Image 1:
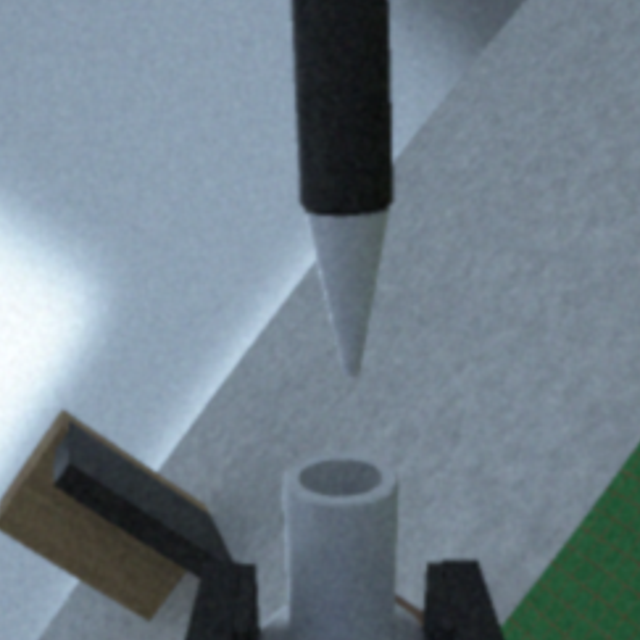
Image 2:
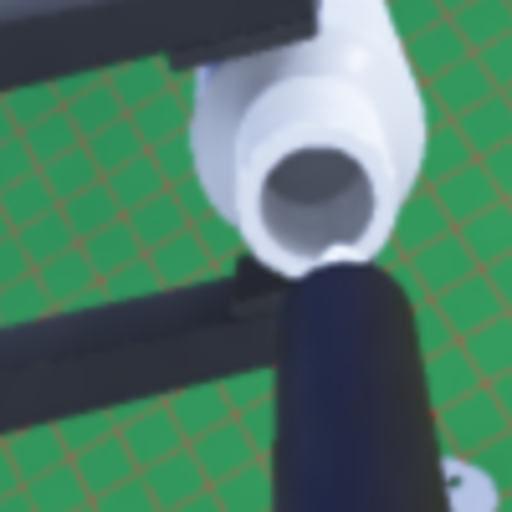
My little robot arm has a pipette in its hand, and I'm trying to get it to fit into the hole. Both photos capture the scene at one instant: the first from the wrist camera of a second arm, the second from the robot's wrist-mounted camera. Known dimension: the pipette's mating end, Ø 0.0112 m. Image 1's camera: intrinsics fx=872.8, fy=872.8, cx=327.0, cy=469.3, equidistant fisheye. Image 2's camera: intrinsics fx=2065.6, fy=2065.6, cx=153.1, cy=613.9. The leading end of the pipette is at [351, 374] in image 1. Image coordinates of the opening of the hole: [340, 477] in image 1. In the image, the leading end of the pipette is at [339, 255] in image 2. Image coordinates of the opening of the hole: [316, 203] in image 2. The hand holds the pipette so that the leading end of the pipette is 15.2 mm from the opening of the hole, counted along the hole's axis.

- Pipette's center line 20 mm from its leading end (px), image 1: [347, 232]
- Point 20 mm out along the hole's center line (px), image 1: [339, 344]
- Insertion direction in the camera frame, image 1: [0.01, 0.90, 0.43]
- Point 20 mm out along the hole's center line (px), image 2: [324, 256]
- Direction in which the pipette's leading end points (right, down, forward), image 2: [0.06, -0.42, 0.91]
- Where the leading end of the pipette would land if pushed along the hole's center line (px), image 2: [332, 215]
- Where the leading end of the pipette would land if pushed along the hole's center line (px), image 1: [351, 473]
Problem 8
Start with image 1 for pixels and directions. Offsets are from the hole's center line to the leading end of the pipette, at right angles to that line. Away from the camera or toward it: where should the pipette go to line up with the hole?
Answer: Toward it
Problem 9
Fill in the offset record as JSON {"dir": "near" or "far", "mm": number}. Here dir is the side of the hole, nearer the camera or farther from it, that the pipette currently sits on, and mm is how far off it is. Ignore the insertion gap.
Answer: {"dir": "far", "mm": 1.4}
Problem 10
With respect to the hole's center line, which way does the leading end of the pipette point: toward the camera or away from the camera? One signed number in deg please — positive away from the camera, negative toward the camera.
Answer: 1
